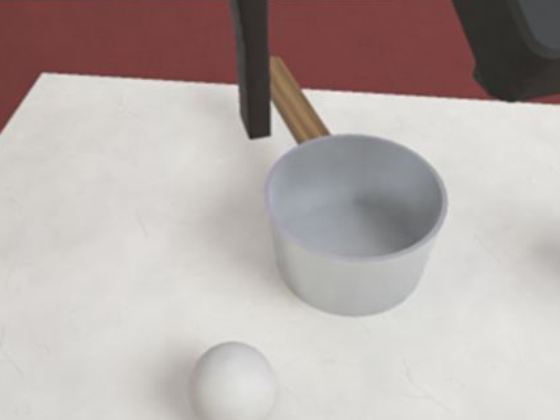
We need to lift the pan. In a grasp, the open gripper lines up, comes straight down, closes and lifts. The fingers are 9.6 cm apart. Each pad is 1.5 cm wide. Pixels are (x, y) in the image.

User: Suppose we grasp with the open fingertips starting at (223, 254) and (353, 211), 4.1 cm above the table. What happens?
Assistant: It's held firmly, and lifts cleanly.
